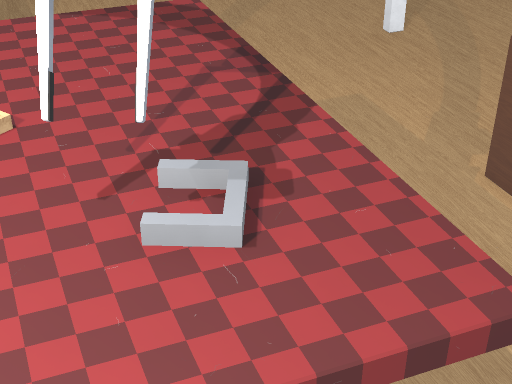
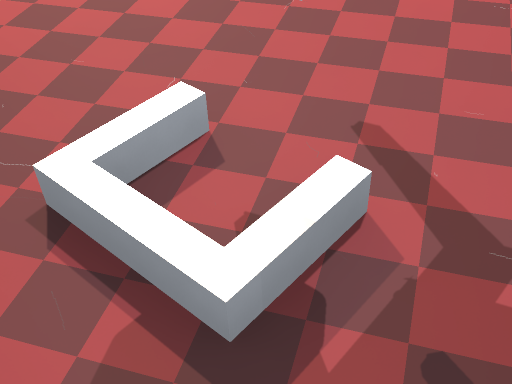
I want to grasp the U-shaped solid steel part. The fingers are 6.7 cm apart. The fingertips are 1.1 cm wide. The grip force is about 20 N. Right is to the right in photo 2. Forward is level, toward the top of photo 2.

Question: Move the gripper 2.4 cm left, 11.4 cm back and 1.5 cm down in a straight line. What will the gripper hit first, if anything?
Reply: Nothing
